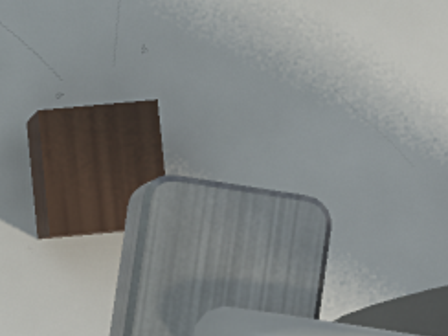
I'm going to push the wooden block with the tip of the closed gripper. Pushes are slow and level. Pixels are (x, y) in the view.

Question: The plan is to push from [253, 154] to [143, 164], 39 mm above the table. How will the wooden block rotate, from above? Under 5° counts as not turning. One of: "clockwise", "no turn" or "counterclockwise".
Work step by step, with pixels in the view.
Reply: In the view, it goes mostly left.
The center of mass is at [95, 171]. Projected to the push's height, it's at [100, 169].
The push's line passes through the center of mass.
Pushing left, through the center of mass, slides it with almost no turn.
Answer: no turn
